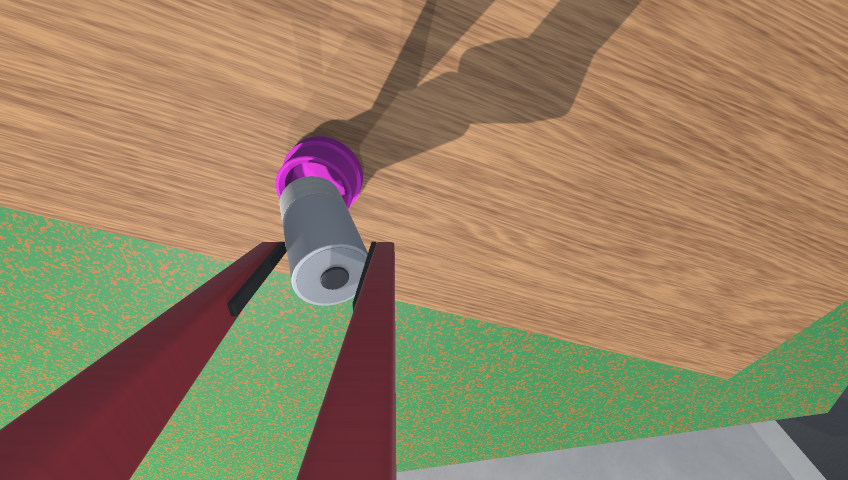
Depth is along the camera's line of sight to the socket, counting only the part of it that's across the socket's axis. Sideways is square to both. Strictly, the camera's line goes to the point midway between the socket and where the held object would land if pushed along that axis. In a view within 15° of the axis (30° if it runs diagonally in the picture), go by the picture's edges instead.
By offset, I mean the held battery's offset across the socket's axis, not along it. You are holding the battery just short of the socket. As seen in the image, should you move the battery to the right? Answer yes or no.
No
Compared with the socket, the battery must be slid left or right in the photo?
Left
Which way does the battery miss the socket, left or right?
right
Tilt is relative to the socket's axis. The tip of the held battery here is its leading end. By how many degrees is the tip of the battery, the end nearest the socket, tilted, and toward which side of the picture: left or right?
20° to the left
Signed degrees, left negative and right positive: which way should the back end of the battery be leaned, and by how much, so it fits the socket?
-20°
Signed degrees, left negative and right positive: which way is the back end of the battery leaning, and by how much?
+20°
